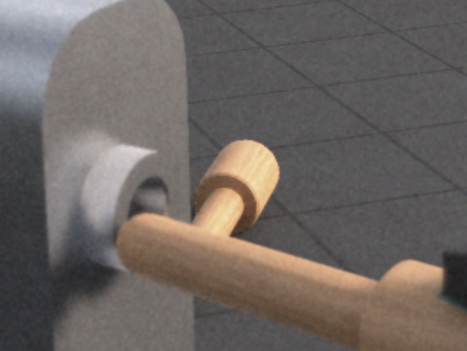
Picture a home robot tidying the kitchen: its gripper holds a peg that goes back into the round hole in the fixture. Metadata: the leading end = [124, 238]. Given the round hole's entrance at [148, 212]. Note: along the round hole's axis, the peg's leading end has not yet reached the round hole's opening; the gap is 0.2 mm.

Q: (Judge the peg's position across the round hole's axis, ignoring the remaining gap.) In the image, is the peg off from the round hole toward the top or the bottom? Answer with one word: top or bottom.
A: bottom
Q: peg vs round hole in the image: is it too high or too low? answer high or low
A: low
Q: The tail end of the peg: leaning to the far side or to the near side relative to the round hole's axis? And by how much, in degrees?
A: 6° to the near side
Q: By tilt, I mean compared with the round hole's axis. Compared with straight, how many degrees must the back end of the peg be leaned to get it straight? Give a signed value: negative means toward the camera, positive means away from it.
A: +6°
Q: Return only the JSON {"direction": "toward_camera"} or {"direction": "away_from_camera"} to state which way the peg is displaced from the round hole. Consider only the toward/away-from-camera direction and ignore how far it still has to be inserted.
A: {"direction": "toward_camera"}
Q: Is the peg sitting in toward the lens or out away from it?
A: in
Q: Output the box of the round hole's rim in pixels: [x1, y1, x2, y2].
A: [128, 178, 167, 246]
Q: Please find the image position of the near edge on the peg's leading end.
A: [115, 236]
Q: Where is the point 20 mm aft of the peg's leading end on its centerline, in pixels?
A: [248, 278]
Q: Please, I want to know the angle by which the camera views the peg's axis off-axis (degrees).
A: 52
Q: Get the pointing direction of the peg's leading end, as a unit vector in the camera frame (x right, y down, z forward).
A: [-0.74, -0.16, 0.65]
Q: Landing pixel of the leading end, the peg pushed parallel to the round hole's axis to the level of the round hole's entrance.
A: [122, 238]
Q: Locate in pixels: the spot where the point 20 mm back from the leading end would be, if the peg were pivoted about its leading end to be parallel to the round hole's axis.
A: [259, 271]
